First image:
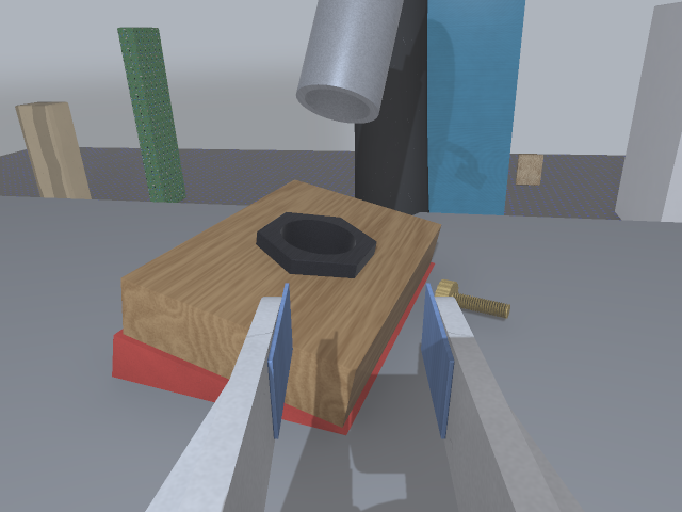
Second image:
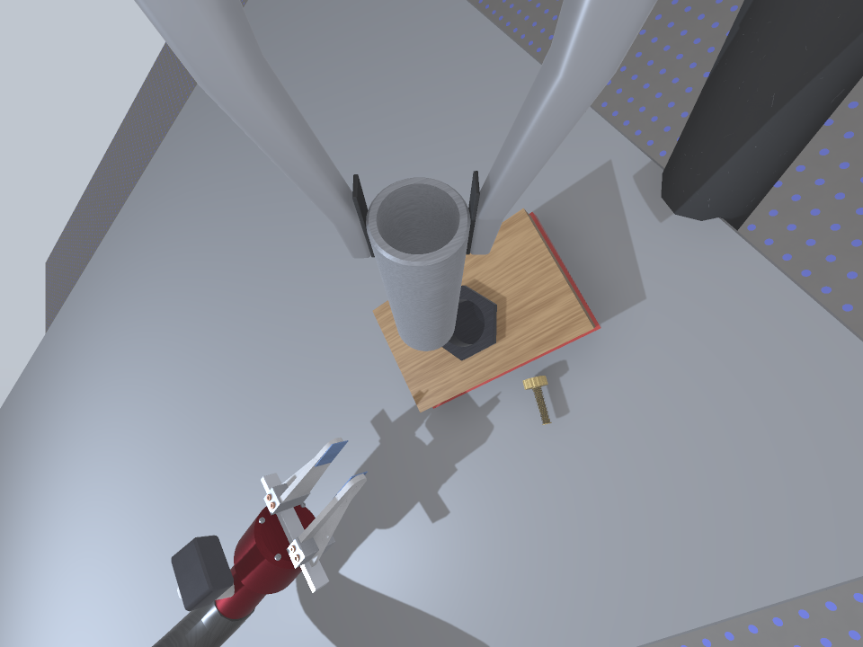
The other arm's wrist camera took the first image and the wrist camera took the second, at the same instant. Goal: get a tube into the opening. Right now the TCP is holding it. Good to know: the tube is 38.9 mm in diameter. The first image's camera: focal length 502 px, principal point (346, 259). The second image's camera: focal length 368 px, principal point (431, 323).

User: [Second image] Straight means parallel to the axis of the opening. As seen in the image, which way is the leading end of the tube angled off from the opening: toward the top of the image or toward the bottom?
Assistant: bottom
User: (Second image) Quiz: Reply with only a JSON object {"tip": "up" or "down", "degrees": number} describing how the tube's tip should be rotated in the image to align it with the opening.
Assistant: {"tip": "up", "degrees": 19}
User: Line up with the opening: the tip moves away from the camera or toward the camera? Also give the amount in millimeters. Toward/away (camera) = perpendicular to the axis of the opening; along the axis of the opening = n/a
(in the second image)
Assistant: away, 0.9 mm
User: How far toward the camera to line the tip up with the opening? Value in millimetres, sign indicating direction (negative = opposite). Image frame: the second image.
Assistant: -0.9
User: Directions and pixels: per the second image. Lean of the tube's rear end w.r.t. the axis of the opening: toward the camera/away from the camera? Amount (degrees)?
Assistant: toward, 28°
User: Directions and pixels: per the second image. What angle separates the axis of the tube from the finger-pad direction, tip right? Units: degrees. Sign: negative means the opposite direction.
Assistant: 0
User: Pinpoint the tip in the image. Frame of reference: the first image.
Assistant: (337, 105)
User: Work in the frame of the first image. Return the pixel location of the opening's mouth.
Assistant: (318, 236)
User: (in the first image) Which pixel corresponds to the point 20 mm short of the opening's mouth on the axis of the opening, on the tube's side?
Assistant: (324, 200)
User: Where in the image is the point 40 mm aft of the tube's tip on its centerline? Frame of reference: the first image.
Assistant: (355, 24)
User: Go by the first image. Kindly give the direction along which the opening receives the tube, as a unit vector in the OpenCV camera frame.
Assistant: [-0.17, 0.87, 0.46]
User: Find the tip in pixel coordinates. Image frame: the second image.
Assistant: (426, 322)
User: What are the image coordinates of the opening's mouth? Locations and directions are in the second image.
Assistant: (461, 323)
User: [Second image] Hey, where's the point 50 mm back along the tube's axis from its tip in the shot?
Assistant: (423, 291)
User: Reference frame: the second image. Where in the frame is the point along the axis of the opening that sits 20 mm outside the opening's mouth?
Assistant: (452, 324)
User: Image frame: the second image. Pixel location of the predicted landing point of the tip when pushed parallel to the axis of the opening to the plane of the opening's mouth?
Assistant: (462, 319)
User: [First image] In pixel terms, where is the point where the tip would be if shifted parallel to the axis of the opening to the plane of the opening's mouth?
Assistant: (316, 233)
